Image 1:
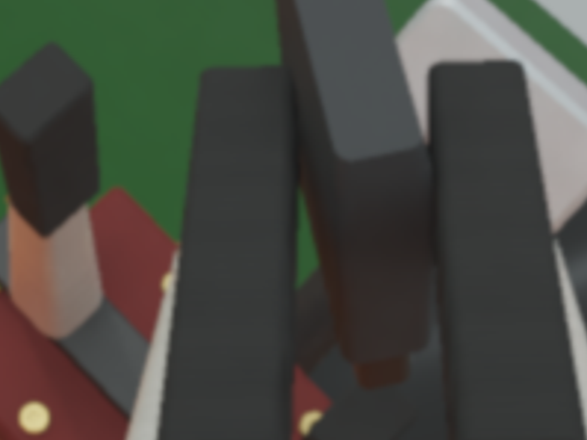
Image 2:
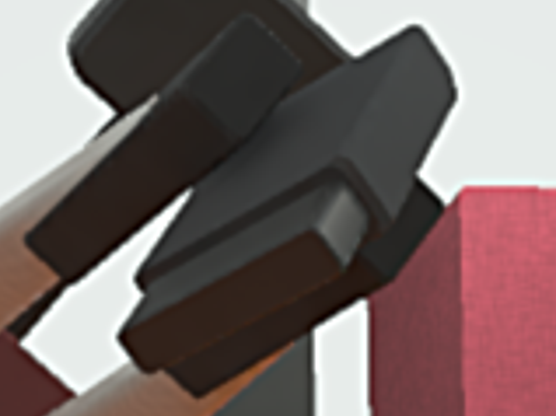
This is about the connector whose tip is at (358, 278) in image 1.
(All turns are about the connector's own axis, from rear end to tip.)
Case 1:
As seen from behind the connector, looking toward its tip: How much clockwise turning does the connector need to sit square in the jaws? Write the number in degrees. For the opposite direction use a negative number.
12
